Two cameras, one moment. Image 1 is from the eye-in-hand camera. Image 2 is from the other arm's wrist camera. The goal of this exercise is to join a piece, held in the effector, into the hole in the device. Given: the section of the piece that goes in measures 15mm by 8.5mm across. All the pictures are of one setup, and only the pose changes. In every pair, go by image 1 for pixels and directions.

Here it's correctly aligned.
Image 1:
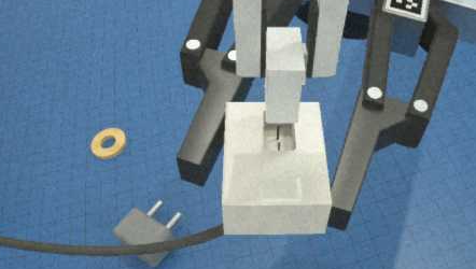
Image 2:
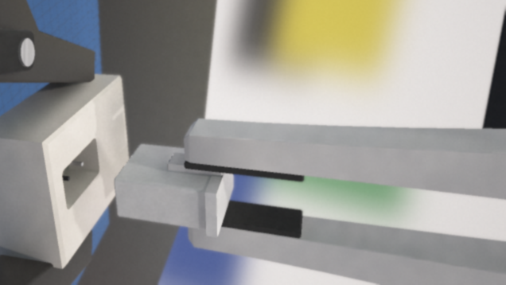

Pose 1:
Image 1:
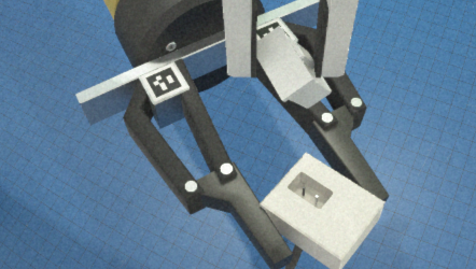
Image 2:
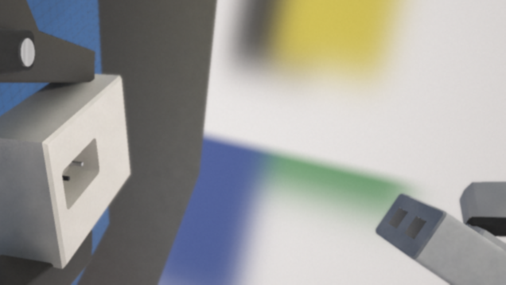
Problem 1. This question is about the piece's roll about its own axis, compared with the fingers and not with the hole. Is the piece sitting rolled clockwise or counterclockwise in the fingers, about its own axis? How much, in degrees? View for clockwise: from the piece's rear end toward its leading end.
29.9° counterclockwise
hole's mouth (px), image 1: (310, 190)
